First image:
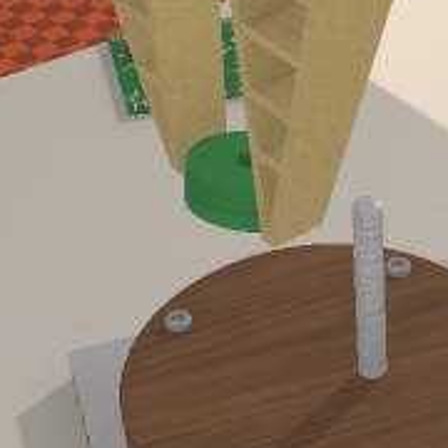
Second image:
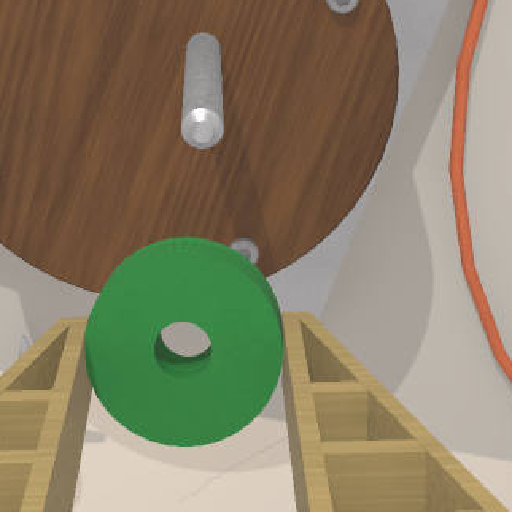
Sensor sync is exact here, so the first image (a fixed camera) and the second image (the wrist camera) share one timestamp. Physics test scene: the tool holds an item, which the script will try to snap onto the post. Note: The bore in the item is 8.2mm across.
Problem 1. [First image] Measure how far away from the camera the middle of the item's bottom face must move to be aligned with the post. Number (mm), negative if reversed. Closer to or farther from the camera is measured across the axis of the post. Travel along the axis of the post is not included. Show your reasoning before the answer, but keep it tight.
The first image: leading end at (254,199), post at (367,200)
The second image: leading end at (187,329), post at (202,131)
Let g be the gap along the axis, d the offset away from the first image's camera, and s the offset to the right in the first image
s ≈ -23.3 mm
In the first image it looks 1.0 mm out along the axis: 0.8 g + 0.6 d + 0.03 s = 1.0
In the second image it looks -1.8 mm across the axis (right is positive): -0.83 d + 0.55 s = -1.8
Solving: g = 12.1 mm, d = -13.3 mm
Final answer: +13.3

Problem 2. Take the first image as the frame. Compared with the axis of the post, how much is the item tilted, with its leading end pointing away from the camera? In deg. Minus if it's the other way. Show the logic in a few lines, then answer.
Leading end at (254,199)
10 mm back along its center line: (256,155)
If it were straight, that would be at (250,158)
The difference has a component of 4.3 px away from the camera
At about 2.88 px/mm, that's 4.3 / 2.88 = 1.5 mm
Its back end leans asin(1.5 / 10) = 9° that way, so its leading end points towards the camera
Final answer: -9

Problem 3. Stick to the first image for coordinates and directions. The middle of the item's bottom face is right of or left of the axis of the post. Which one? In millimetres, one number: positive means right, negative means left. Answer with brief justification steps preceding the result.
Leading end at (254,199), post at (367,200)
Gap along the axis ≈ 12.0 mm
Pushed straight on, it lands at (258,245)
Its miss has a component of 111.0 px left
Scale that way ≈ 4.76 px/mm
Offset = 111.0 / 4.76 = 23.3 mm
Final answer: -23.3

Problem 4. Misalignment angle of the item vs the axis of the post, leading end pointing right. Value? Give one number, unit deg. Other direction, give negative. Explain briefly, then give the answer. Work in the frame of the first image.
Leading end at (254,199)
10 mm back along its center line: (256,155)
If it were straight, that would be at (250,158)
The difference has a component of 5.8 px right
At about 5.08 px/mm, that's 5.8 / 5.08 = 1.1 mm
Its back end leans asin(1.1 / 10) = 6° that way, so its leading end points left
Final answer: -6

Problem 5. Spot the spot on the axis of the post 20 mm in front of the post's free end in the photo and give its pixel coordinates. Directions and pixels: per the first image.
(364,123)

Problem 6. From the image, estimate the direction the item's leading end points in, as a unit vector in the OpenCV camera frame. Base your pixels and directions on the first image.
[-0.10, 0.91, 0.41]

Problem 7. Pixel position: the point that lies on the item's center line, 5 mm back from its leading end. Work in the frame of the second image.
(185,341)

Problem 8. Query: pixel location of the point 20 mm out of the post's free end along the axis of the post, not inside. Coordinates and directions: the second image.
(201,180)

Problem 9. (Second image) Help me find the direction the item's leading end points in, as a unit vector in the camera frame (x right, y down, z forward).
[0.04, -0.07, 1.00]

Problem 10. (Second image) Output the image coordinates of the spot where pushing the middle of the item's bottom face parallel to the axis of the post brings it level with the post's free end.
(189,291)

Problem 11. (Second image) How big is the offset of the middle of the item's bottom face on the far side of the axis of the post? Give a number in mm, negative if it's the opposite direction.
+26.8

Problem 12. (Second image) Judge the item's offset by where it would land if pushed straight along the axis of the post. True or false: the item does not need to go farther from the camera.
True

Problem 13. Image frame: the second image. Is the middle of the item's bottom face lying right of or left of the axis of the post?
left

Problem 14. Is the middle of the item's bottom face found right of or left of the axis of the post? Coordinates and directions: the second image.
left
